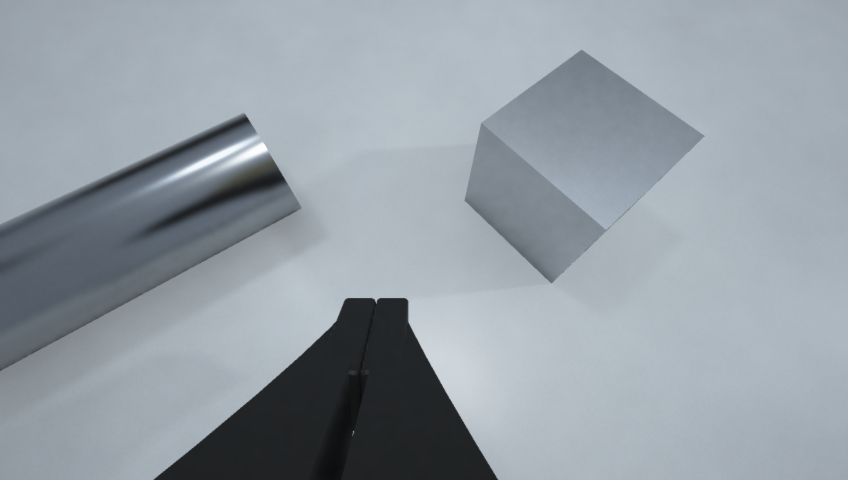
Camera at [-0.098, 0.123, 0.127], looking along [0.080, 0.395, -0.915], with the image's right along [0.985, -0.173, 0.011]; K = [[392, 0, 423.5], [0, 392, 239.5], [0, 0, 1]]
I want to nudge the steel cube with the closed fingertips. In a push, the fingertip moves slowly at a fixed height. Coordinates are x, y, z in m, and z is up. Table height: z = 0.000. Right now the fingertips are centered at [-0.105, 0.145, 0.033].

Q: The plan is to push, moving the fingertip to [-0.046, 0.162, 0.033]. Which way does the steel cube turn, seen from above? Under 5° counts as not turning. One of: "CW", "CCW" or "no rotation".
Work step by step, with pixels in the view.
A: The push goes from [377, 320] to [587, 221].
In the view, it goes mostly right.
The center of mass is at [565, 173]. Projected to the push's height, it's at [578, 151].
The push's line passes below the center of mass.
Pushing right, below the center of mass, turns it counterclockwise.
Answer: CCW

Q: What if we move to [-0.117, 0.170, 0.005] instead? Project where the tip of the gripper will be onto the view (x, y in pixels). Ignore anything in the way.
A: [340, 269]
